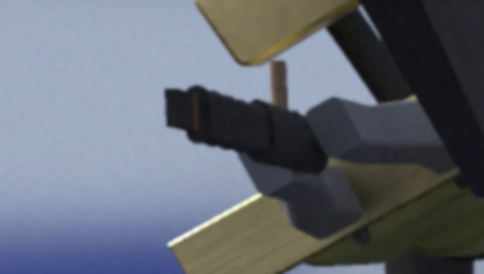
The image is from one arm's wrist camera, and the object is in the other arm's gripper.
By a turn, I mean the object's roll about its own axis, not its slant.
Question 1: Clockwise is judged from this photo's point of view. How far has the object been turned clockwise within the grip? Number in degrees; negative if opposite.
26.8
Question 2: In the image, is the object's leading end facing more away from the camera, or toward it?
toward
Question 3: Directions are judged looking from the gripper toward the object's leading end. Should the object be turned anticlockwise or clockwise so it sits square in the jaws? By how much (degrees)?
clockwise, 26.8°
